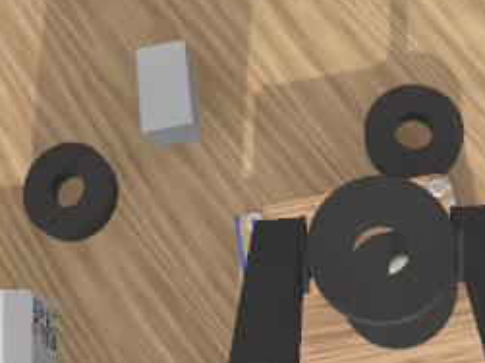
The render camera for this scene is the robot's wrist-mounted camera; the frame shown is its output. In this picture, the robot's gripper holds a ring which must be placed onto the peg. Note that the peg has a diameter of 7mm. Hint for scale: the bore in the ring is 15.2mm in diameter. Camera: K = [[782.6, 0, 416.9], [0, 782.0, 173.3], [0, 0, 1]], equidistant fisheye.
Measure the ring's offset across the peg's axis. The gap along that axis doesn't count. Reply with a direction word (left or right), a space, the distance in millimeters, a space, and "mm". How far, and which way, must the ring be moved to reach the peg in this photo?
right 6 mm
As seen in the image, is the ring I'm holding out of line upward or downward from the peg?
upward
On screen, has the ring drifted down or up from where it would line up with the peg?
Up
